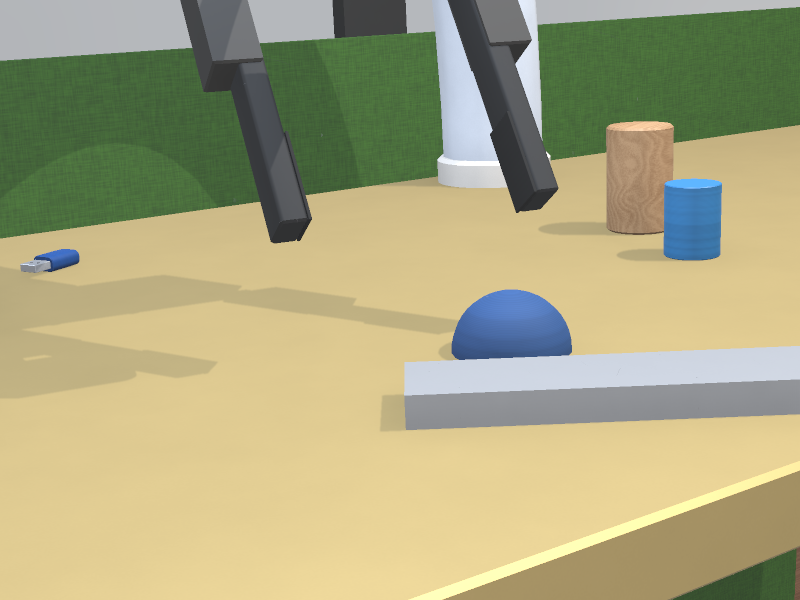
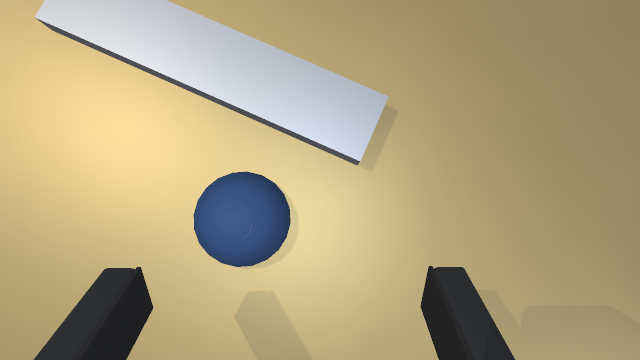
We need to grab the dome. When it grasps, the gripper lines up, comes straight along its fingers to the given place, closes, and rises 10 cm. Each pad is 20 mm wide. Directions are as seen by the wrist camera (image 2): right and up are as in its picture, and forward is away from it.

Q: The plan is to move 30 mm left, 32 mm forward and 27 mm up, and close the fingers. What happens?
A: It slips out of the fingers as they lift.
